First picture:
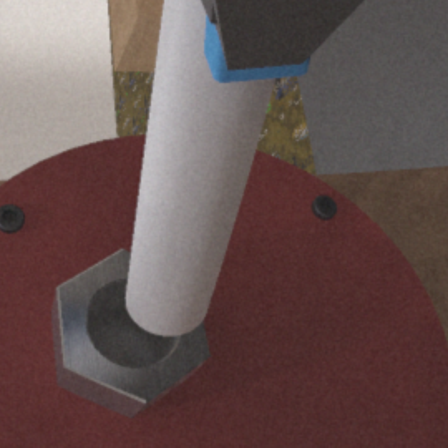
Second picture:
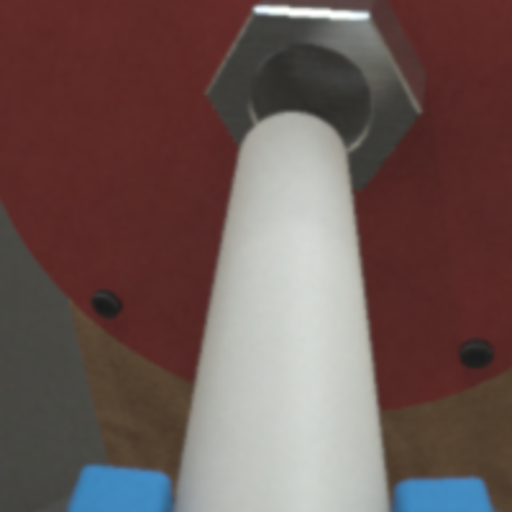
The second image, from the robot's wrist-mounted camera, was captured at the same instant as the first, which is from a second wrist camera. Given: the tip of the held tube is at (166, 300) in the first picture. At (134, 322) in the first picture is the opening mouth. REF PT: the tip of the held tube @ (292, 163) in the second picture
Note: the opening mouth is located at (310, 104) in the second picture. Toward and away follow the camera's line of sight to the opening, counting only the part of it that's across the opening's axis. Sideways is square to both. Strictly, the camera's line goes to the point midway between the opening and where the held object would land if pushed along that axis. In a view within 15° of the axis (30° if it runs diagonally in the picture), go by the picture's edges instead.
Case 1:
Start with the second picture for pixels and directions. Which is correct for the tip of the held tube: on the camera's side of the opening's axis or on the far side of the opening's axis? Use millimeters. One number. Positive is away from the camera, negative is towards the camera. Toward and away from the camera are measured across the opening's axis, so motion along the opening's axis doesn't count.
3.4
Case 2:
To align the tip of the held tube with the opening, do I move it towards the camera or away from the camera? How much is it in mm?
3.4 mm towards
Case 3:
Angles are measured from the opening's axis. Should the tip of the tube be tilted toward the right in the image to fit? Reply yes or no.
yes
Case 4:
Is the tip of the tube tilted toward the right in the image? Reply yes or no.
no
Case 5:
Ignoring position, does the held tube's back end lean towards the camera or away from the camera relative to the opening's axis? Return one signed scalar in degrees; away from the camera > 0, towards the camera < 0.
-8
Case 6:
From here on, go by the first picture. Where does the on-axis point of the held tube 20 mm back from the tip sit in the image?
(183, 226)
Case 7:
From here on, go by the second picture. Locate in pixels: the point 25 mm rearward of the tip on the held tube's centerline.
(289, 269)
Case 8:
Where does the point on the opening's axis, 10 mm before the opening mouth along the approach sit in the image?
(294, 136)
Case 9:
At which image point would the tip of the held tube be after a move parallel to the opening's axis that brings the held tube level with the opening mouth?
(308, 127)
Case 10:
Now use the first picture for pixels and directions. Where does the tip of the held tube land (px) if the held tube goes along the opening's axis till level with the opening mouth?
(153, 321)
